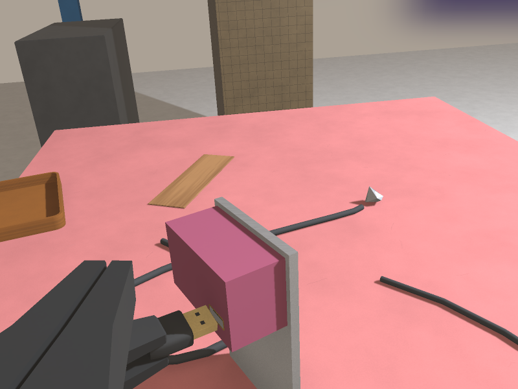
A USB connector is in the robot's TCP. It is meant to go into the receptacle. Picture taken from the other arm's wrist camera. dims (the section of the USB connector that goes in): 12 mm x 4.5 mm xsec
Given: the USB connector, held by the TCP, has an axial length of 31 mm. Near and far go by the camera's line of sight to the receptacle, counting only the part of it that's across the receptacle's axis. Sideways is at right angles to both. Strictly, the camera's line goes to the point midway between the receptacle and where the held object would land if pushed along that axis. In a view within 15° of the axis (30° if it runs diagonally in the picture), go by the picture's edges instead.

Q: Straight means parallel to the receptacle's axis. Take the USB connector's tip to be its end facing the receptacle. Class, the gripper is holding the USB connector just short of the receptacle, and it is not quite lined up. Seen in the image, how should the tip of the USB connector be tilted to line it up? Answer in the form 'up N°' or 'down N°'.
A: up 2°

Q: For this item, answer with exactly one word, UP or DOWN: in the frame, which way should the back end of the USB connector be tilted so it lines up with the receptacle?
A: DOWN

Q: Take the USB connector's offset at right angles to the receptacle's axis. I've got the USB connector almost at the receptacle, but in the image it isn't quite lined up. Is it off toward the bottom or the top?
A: top

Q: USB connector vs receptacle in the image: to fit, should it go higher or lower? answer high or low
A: low

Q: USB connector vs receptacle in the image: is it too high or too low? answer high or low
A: high
